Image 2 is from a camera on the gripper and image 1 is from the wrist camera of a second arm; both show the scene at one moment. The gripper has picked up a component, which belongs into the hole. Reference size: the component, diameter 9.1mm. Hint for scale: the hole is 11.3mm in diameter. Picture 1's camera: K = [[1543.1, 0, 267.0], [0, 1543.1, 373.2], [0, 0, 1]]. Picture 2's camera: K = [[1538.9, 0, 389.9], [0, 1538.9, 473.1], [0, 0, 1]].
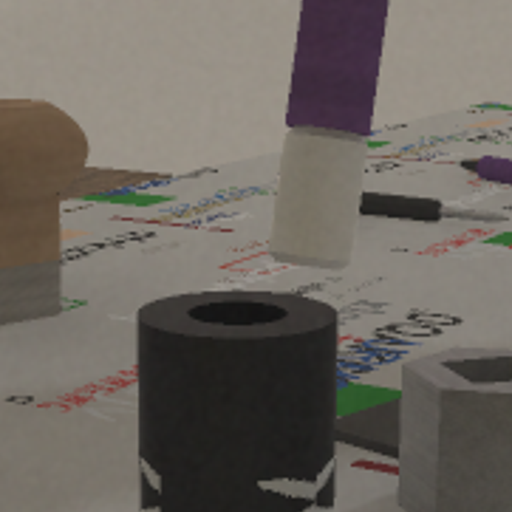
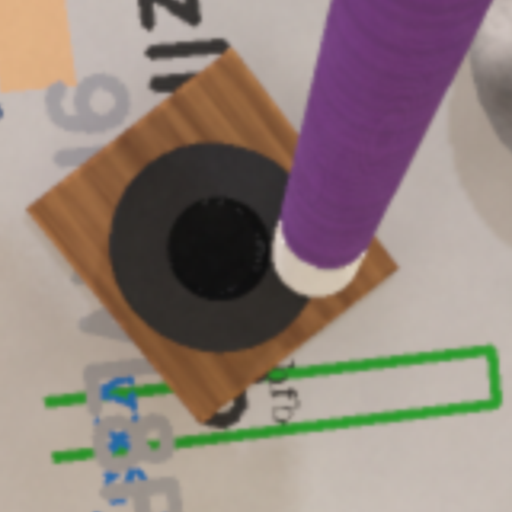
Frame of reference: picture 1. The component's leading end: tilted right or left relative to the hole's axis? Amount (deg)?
7 degrees left
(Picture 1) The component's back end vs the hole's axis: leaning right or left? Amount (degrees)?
7 degrees right
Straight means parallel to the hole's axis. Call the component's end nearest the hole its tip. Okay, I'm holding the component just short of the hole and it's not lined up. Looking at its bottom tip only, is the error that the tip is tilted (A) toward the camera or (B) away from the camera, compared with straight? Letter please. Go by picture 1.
A
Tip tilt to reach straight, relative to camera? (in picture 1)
11° away from the camera.
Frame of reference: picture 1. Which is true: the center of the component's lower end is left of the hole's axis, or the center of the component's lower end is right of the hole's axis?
Right
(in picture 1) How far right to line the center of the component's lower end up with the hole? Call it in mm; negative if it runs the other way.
-7.7
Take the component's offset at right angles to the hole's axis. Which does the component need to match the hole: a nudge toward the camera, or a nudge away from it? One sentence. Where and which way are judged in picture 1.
It needs a nudge away from the camera.
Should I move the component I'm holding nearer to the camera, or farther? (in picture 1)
I should move it farther.
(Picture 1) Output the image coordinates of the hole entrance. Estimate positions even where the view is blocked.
(237, 312)
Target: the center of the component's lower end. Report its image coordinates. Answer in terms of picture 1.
(308, 266)
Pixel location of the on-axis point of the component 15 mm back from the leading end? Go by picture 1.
(327, 126)
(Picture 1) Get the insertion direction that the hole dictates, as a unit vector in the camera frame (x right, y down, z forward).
[-0.01, 0.96, 0.27]
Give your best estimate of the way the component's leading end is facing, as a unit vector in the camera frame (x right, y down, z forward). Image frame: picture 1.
[-0.14, 0.99, 0.09]
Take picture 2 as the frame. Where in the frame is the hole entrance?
(219, 249)
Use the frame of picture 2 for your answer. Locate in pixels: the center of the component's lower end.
(315, 255)
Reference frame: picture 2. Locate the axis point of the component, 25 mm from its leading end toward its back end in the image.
(337, 194)
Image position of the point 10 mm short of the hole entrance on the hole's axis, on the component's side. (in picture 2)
(222, 250)
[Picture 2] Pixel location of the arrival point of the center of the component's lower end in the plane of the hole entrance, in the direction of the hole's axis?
(310, 254)
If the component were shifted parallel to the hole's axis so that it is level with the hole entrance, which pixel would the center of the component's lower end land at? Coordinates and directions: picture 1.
(307, 326)
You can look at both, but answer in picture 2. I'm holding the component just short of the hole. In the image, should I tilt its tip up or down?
Up
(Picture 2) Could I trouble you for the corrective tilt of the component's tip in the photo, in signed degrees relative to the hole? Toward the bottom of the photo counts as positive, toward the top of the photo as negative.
-13°
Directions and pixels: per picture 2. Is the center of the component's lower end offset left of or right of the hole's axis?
Right
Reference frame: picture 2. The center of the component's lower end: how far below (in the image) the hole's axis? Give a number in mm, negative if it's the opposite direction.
+0.6
